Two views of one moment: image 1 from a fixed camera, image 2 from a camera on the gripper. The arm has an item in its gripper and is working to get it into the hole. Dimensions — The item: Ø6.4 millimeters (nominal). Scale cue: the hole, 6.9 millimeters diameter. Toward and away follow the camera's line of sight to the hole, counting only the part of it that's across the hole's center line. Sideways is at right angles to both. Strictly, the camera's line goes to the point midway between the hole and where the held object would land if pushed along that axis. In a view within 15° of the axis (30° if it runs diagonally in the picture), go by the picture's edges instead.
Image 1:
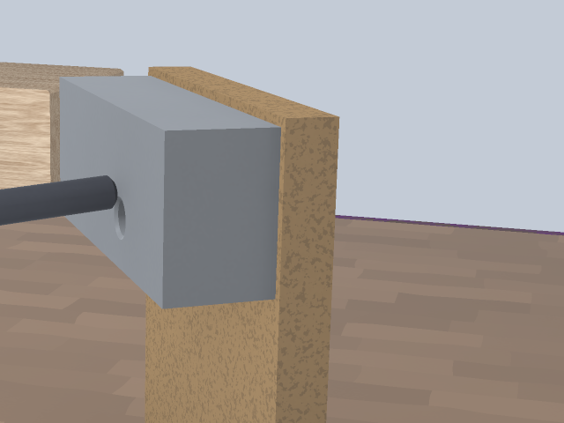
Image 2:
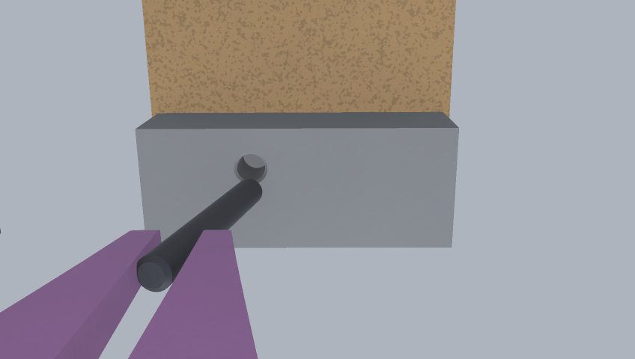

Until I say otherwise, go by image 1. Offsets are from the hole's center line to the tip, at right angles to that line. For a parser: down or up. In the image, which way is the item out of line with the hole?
up
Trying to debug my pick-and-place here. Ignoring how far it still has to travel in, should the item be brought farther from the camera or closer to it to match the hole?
Farther
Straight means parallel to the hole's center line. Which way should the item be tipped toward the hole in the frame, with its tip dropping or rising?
dropping
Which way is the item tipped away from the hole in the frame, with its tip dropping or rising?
rising
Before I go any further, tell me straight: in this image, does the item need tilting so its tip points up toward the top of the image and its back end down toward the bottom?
No
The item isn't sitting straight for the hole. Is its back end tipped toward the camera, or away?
Toward
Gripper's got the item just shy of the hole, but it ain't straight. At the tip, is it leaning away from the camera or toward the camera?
Away
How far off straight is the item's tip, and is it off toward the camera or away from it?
9°, away from the camera
